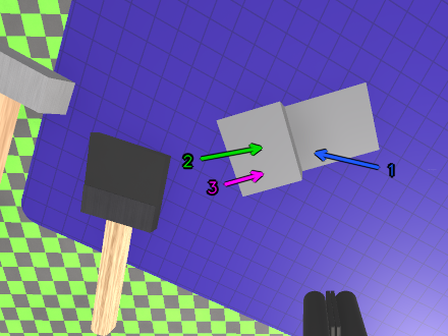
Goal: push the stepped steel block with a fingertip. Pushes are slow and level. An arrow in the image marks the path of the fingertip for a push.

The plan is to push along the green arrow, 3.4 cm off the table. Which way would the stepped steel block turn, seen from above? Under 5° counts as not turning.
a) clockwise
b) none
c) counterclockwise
b
